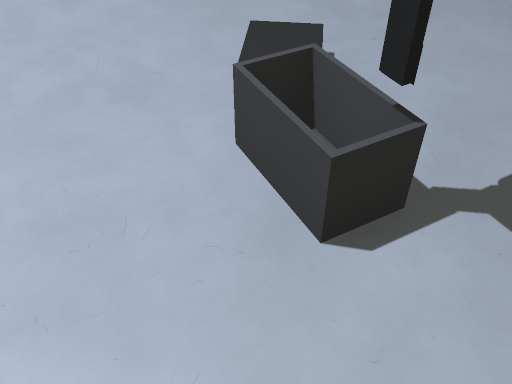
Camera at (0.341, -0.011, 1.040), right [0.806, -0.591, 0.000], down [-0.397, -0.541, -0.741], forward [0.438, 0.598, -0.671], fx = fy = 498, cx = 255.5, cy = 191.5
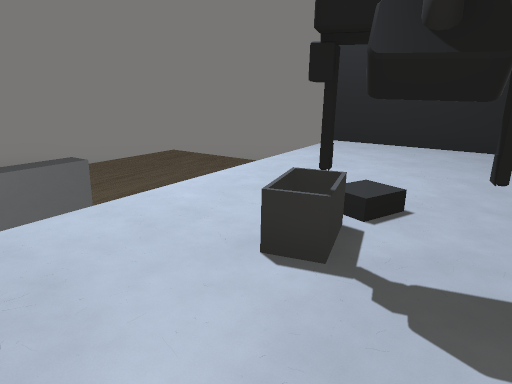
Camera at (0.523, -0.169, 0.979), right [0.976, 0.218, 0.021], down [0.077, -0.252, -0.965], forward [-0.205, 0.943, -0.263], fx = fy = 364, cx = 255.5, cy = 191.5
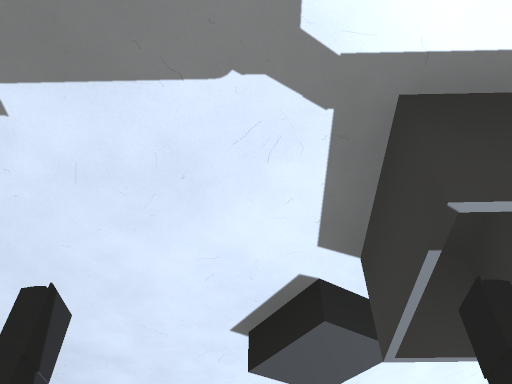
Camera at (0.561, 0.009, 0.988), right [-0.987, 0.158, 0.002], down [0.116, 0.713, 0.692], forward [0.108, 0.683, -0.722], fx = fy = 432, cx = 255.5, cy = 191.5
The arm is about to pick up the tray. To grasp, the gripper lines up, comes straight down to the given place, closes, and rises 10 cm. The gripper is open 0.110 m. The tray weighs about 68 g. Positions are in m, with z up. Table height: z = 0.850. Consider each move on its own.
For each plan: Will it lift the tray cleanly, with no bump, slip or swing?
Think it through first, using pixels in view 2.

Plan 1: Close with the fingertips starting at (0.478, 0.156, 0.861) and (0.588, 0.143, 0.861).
Open fingertips: (281, 222) and (405, 239)
Their height above the table: 0.011 m
Way in: a finger hits the tray at (280, 178).
Answer: No

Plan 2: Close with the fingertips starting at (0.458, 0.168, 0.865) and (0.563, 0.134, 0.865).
Open fingertips: (263, 211) and (377, 234)
Their height above the table: 0.015 m
Way in: clear.
The fingers overlap it by 0.040 m from their tips.
Width at the pads: 0.056 m
Once gripped, the pads press on it about 5° from head-on.
Weight: about 68 g
Center of mass: (306, 213), 0.003 m horizontally from the middle of where it's gripped
The pads can hold that.
Answer: Yes
